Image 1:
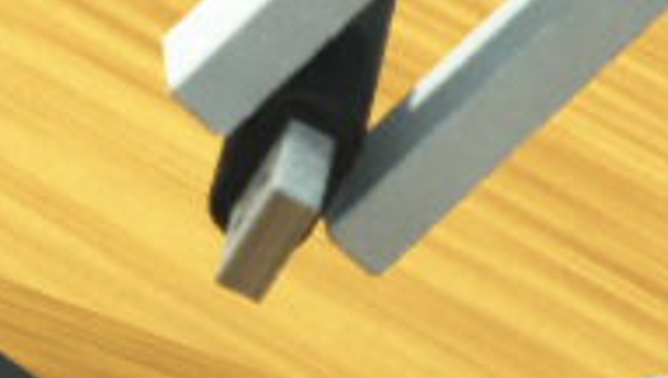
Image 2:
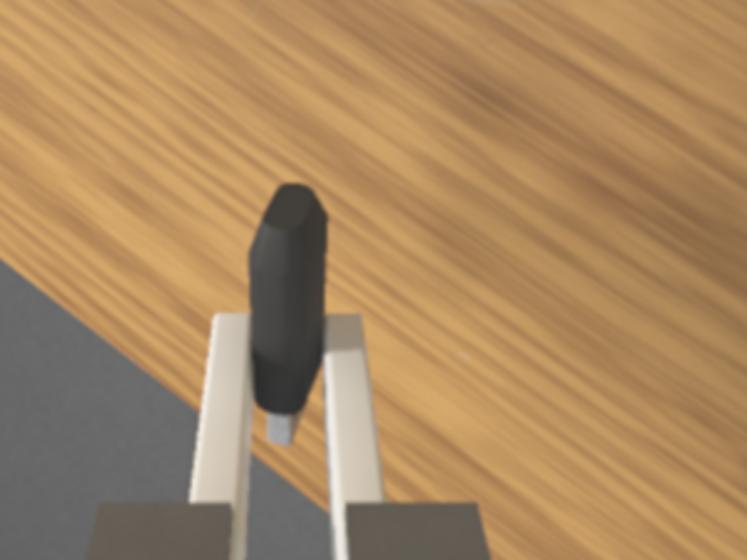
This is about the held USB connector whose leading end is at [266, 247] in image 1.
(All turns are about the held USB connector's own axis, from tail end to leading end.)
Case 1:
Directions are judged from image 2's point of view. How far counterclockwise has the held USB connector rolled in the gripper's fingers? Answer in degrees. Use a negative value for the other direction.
-18
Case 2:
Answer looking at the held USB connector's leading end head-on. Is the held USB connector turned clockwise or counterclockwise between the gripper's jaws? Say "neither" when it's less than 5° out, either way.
counterclockwise
